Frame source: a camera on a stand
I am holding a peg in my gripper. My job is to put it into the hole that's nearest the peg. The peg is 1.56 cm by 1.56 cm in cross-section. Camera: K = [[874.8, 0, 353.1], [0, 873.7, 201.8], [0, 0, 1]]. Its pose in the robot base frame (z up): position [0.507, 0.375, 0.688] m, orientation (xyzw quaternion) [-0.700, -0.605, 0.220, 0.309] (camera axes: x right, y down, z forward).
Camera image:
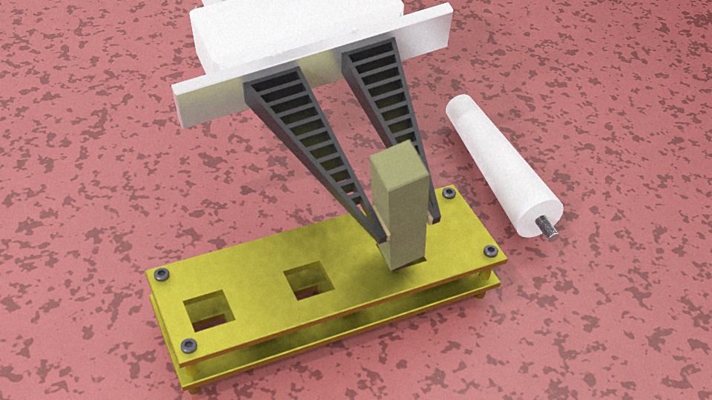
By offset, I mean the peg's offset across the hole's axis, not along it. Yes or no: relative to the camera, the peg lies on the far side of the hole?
No
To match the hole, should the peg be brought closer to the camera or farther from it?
Farther
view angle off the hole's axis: 42 degrees
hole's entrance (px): [401, 252]
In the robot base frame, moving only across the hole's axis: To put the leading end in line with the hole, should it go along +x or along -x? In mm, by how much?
2.4 mm -x
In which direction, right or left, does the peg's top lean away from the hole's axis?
left
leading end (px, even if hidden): [399, 248]
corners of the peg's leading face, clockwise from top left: [376, 240], [407, 227], [422, 255], [391, 269]
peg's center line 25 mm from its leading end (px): [399, 222]
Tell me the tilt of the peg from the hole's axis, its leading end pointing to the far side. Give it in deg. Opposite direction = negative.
19
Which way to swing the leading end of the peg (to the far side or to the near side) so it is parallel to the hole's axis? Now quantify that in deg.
19 degrees to the near side
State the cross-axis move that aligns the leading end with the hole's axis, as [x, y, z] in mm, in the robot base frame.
[-2.4, 1.7, 0.0]
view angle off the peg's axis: 24 degrees
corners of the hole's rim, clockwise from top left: [375, 243], [409, 233], [427, 260], [392, 271]
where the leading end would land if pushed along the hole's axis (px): [398, 256]
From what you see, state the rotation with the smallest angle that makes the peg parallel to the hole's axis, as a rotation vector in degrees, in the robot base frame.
[-9, -16, 0]
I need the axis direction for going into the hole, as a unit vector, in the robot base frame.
[0.00, 0.00, -1.00]
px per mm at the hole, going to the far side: 1.8
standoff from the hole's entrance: 5.6 mm
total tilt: 19 degrees
